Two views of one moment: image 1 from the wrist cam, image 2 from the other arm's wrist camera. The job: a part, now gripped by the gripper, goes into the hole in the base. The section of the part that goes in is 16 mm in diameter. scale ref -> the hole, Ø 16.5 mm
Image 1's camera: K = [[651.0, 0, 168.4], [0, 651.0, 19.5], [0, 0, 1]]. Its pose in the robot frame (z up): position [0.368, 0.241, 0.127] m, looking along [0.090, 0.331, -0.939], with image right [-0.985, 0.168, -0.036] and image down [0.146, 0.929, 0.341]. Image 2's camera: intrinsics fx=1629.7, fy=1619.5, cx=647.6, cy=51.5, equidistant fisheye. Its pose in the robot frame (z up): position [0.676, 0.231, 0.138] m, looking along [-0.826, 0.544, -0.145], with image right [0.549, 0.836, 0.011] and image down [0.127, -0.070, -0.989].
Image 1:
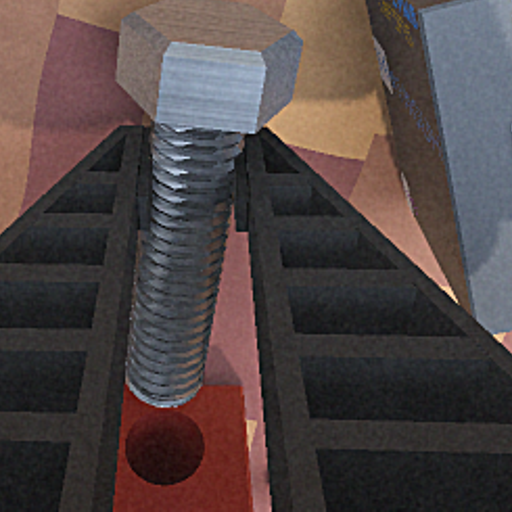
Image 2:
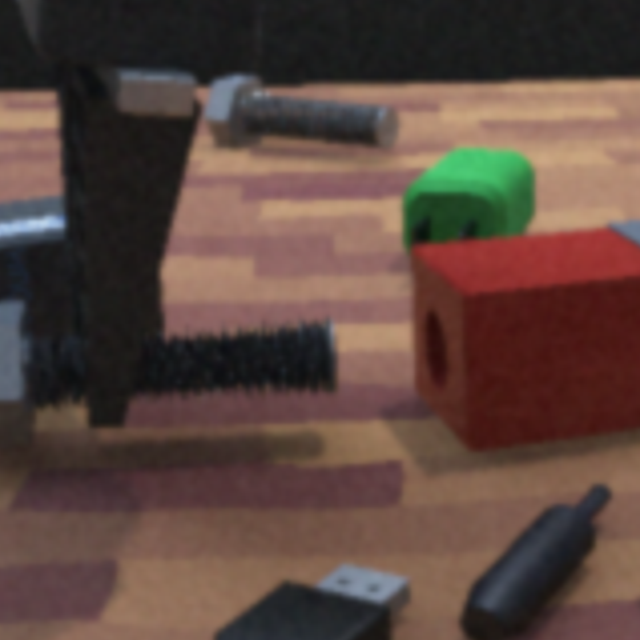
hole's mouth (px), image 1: (164, 445)
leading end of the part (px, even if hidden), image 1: (162, 373)
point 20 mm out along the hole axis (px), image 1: (163, 372)
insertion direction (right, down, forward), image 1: [0.01, 0.94, 0.34]
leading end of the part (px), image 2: (334, 355)
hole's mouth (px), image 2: (435, 350)
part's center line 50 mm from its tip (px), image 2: (82, 370)
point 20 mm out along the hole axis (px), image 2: (339, 360)
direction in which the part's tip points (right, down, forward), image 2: [0.96, -0.04, 0.29]
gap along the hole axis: 21.1 mm
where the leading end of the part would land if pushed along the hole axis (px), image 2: (435, 344)
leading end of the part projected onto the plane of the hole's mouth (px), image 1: (164, 450)

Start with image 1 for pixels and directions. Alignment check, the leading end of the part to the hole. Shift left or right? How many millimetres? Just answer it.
right, 0.1 mm

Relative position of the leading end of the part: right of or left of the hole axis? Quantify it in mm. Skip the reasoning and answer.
left, 0.1 mm

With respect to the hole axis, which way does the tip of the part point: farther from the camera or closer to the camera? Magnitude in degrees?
0°

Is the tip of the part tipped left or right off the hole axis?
left
